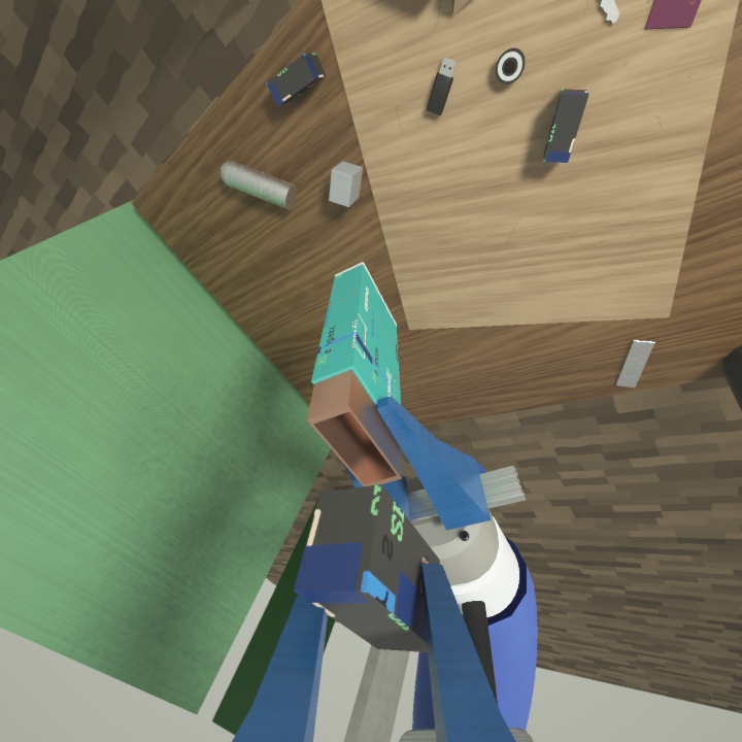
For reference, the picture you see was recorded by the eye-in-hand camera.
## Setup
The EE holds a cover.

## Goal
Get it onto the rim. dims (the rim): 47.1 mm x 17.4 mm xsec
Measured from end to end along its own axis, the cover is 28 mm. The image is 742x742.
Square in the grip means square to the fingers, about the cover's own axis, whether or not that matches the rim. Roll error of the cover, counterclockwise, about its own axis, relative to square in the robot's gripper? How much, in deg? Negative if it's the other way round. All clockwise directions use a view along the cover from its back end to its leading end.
26
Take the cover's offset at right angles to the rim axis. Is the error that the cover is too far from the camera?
Yes
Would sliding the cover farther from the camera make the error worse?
Yes
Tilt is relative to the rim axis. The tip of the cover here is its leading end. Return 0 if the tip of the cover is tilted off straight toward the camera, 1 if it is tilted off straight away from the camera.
0
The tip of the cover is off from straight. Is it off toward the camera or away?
toward
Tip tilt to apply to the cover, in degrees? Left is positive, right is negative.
+7°
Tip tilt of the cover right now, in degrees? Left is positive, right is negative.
-7°
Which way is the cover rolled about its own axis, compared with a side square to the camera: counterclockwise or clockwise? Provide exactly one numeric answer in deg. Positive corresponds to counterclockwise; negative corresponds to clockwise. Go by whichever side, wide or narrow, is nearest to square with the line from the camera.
28
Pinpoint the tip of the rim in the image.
(357, 451)
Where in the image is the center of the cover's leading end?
(385, 527)
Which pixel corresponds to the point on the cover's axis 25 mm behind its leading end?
(374, 611)
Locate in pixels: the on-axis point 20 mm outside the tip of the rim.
(354, 496)
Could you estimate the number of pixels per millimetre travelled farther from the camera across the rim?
1.7
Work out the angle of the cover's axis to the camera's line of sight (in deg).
65°
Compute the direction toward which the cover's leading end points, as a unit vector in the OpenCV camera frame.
[0.15, -0.67, 0.73]
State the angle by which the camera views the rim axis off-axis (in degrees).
51°
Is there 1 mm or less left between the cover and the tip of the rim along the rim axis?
no
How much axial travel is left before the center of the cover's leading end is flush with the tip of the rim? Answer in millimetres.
29.6 mm
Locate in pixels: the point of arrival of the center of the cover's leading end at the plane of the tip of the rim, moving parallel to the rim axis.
(384, 457)
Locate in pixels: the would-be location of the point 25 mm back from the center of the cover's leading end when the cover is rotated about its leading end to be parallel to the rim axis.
(385, 610)
